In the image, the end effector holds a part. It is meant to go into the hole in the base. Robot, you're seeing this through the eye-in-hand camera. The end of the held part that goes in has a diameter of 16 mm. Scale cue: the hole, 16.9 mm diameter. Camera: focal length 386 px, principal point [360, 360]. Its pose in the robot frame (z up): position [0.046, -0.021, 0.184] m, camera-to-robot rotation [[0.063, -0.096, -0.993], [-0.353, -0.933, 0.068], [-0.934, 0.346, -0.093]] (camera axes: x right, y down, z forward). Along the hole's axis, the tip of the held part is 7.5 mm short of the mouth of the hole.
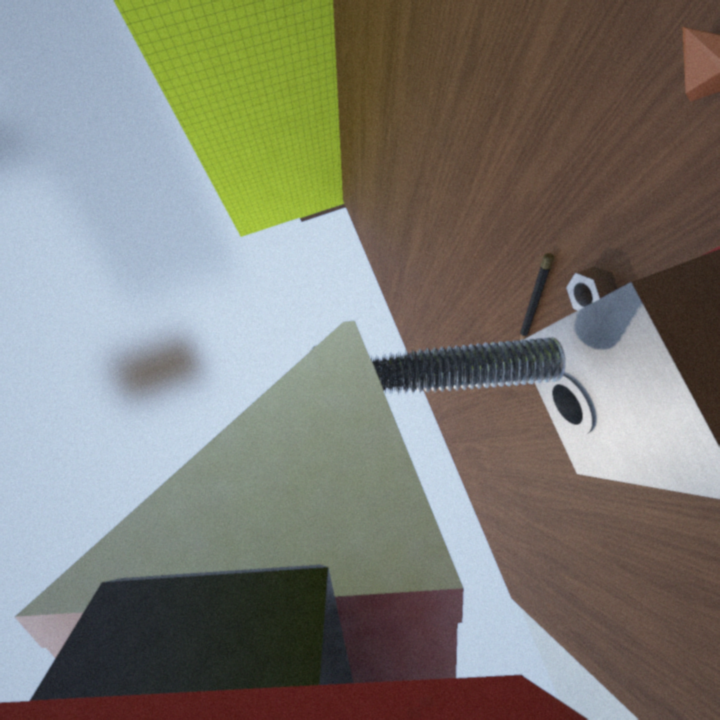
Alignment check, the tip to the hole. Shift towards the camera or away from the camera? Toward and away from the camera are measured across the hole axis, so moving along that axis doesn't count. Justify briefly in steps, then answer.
Tip at [555, 359], hole at [566, 404]
Gap along the axis ≈ 7.5 mm
Pushed straight in, it lands at [574, 351]
Its miss has a component of 31.6 px towards the camera
Scale that way ≈ 1.54 px/mm
Offset = 31.6 / 1.54 = 20.5 mm
So: Away
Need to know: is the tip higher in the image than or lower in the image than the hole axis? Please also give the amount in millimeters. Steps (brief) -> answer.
Tip at [555, 359], hole at [566, 404]
Gap along the axis ≈ 7.5 mm
Pushed straight in, it lands at [574, 351]
Its miss has a component of 46.4 px up in the image
Scale that way ≈ 2.82 px/mm
Offset = 46.4 / 2.82 = 16.5 mm
So: 16.5 mm higher
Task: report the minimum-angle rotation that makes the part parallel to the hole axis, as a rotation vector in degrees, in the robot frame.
[16, 7, 0]
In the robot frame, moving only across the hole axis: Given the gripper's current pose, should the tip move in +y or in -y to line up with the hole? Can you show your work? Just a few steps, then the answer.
Move down in the image ≈ 16.5 mm, along [0.18, -0.98, 0.00]
Move away from the camera ≈ 20.5 mm, along [-0.98, -0.18, 0.00]
y: 16.5 × -0.98 + 20.5 × -0.18 = -19.9 mm
So: -y
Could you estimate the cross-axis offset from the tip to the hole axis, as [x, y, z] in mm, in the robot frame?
[-17.3, -19.8, 0.0]
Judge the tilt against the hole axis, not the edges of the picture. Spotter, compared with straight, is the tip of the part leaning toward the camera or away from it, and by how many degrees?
Toward the camera, 4°
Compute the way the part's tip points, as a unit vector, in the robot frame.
[0.12, -0.27, -0.96]
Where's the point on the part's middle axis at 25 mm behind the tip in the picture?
[482, 365]
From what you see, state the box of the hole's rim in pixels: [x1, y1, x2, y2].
[552, 384, 583, 424]
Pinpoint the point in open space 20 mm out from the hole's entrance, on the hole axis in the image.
[520, 423]
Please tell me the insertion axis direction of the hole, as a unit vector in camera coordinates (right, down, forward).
[0.93, -0.35, 0.09]
